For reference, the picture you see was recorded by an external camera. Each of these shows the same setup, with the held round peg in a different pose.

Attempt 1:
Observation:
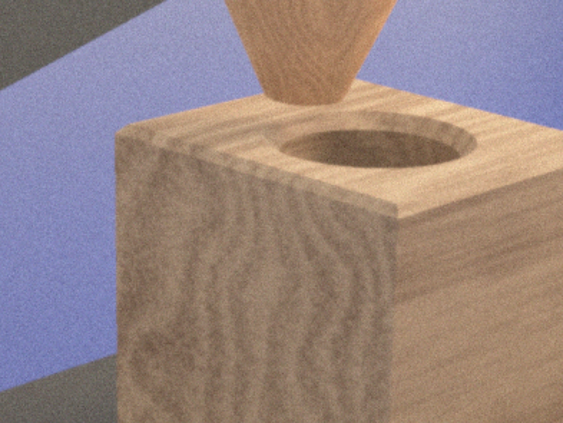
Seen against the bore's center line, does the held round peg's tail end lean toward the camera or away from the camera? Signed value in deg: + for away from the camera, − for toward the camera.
-1

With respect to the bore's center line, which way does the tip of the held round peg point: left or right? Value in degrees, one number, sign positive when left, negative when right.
1

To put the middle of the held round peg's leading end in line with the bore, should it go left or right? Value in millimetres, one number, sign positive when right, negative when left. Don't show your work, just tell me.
8.5
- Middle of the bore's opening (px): (370, 138)
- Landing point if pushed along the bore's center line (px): (303, 126)

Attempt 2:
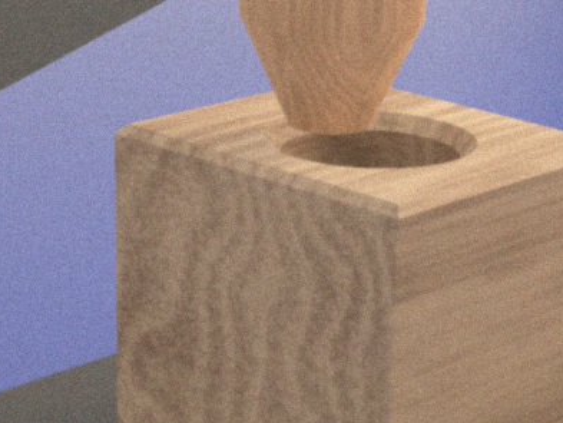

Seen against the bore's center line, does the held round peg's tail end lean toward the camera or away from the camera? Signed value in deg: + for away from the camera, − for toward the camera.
0

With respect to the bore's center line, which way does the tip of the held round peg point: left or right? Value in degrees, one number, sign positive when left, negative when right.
0

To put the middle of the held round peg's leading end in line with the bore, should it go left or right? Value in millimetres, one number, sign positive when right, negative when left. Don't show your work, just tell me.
5.2
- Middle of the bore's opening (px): (370, 138)
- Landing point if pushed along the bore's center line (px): (328, 140)
